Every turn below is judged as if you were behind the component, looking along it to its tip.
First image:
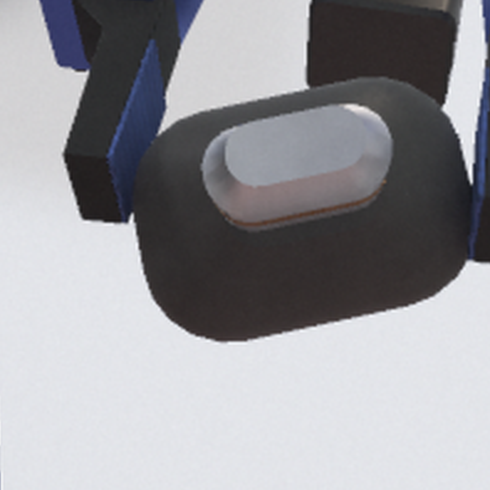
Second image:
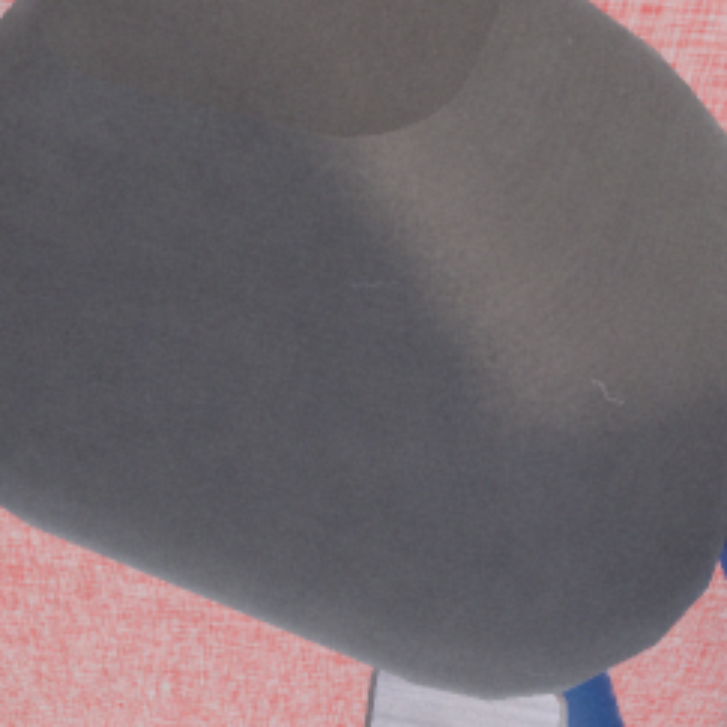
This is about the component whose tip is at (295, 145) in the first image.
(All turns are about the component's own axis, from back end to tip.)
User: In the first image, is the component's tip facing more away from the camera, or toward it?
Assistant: Toward
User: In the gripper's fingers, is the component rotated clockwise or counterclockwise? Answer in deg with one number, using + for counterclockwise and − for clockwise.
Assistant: -19
